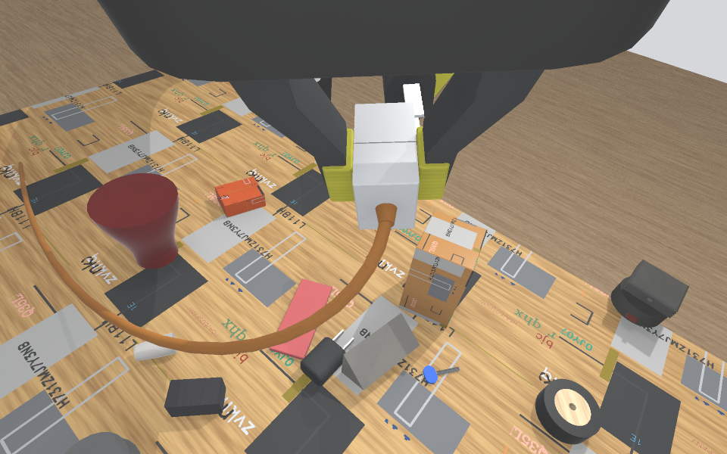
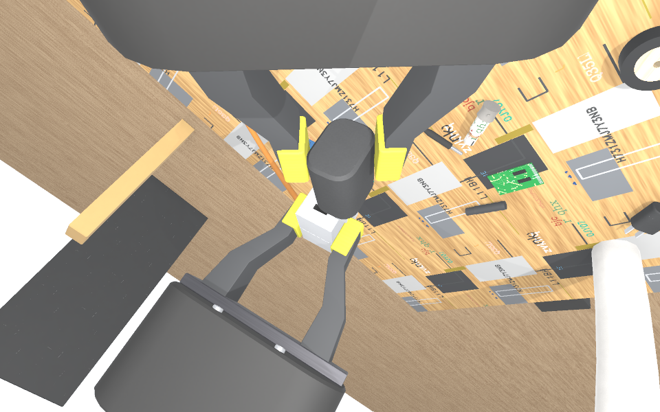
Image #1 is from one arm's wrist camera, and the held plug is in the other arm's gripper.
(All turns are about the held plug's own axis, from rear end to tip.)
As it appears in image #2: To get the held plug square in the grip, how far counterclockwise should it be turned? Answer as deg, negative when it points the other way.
30

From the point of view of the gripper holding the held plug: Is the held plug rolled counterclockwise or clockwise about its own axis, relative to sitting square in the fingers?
clockwise

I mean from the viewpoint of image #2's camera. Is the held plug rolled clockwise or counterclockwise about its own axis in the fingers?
clockwise

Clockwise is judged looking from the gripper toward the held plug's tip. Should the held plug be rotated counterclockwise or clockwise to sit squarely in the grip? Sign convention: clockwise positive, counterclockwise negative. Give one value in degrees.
-30
